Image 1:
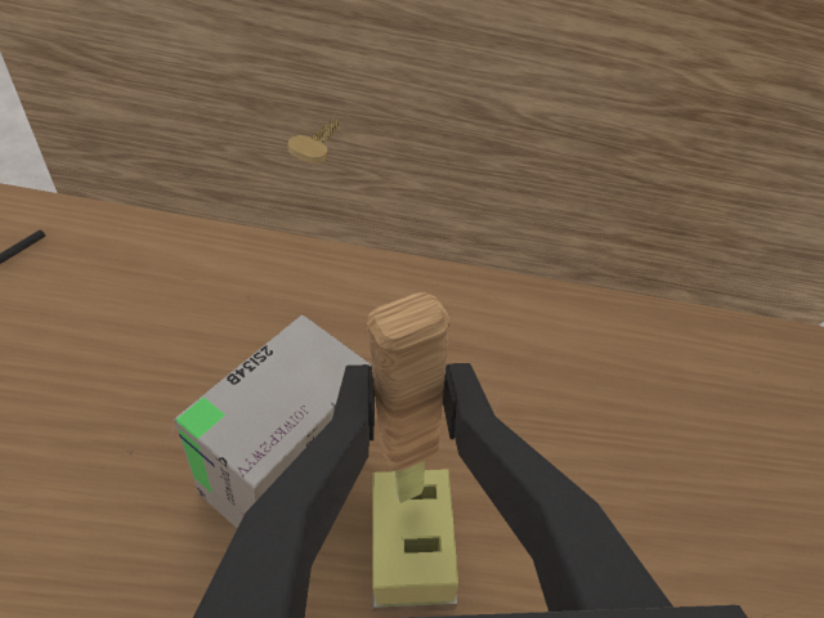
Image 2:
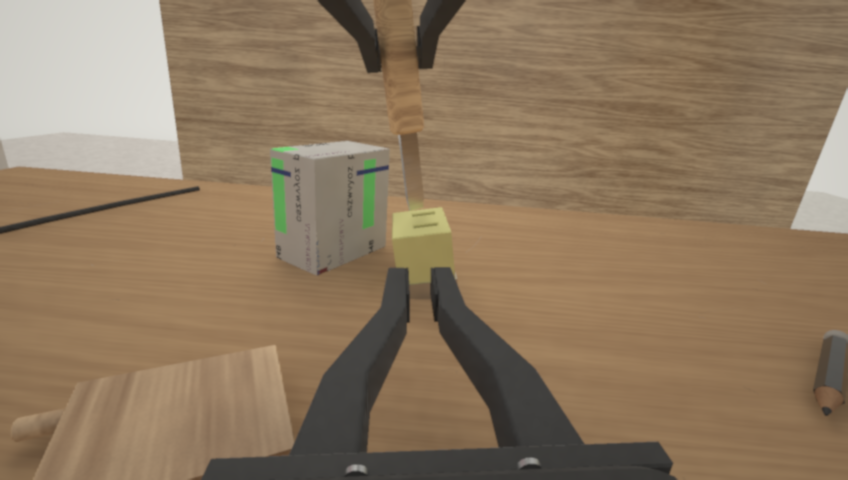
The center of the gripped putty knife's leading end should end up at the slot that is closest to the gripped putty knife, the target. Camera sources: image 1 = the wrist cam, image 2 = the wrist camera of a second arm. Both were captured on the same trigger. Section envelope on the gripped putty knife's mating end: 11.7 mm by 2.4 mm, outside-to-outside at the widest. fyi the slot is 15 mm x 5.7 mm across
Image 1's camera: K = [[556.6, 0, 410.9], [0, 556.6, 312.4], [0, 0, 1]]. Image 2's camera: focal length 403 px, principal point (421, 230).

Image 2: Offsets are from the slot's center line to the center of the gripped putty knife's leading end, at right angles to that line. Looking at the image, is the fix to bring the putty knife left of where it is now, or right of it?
The fix is to bring it right.
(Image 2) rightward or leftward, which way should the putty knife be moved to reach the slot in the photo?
rightward
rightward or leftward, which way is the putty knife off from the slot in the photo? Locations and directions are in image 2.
leftward
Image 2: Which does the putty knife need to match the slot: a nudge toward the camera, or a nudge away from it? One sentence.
It needs a nudge away from the camera.
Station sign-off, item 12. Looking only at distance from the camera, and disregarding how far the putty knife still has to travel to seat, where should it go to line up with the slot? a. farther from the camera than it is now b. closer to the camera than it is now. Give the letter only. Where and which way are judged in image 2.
a
